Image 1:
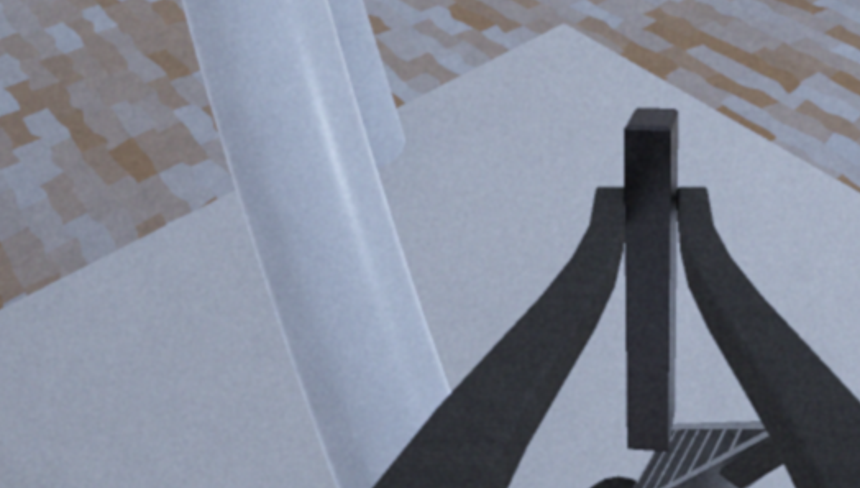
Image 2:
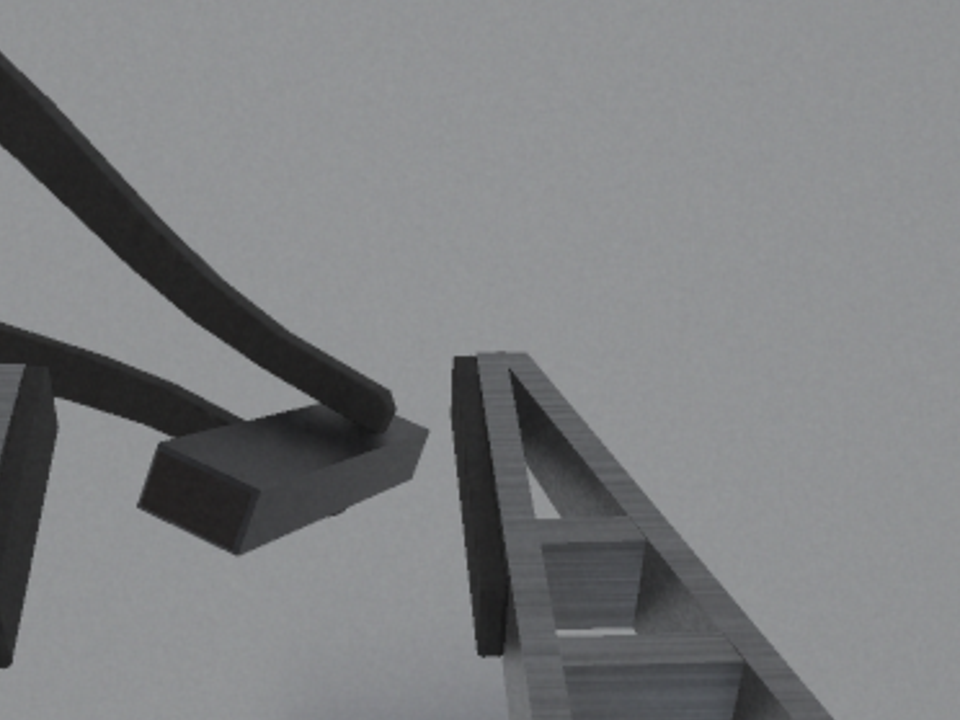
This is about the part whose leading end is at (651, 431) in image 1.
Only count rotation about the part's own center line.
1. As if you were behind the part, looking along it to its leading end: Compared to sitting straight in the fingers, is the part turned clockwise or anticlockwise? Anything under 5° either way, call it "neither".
clockwise

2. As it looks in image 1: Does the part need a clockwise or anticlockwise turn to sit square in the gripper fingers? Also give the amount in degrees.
7° anticlockwise

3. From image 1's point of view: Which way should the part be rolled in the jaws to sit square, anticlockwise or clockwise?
anticlockwise

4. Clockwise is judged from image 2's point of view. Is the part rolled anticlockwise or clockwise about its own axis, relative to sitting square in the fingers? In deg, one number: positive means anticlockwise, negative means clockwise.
7
